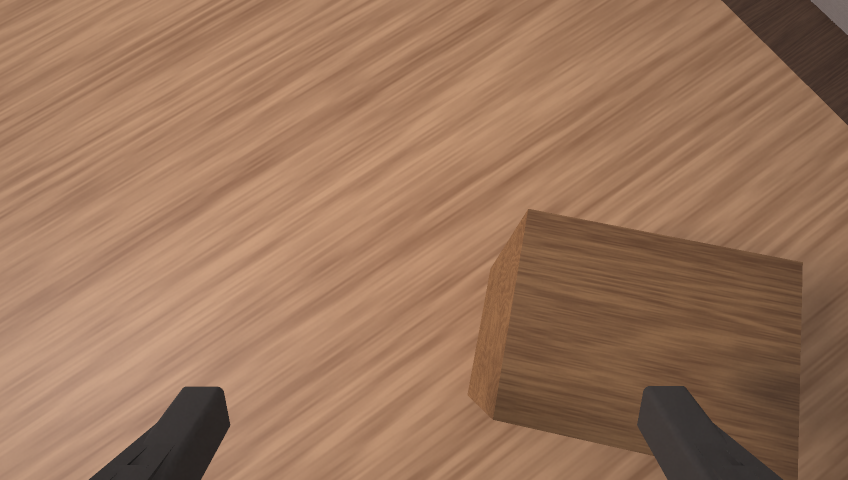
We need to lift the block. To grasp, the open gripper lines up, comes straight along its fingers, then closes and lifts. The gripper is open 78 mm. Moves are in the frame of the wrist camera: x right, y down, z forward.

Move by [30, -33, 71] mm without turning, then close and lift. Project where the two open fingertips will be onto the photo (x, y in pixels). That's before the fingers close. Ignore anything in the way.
[403, 235] and [634, 234]

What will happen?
A finger hits the block on the way in.
